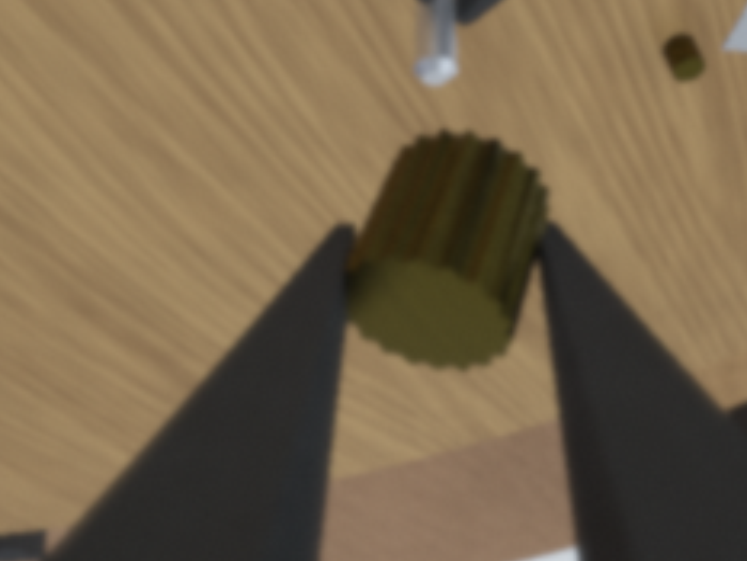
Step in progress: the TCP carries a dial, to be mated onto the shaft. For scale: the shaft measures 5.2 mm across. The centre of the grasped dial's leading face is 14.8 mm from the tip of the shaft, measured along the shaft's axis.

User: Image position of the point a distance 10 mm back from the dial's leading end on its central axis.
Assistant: [445, 257]
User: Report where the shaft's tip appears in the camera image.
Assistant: [435, 78]
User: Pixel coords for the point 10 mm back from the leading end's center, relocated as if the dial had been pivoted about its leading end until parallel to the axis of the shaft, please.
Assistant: [472, 271]
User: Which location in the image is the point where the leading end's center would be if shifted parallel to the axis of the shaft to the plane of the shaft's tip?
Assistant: [466, 82]
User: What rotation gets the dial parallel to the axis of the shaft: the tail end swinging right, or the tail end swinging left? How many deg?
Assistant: 16° right
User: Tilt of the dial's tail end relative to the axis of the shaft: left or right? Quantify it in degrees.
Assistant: 16° left
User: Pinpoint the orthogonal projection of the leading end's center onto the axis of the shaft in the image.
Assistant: [435, 186]
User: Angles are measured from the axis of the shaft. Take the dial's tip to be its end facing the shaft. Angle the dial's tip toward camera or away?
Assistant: toward
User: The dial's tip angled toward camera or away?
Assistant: away
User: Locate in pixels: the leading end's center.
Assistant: [470, 190]
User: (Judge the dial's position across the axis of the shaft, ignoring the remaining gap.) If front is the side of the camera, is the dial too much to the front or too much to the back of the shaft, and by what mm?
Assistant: Too much to the back, 1.0 mm.
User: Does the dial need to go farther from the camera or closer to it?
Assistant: Closer to the camera, by 1.0 mm.
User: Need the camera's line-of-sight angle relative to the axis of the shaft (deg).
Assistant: 54
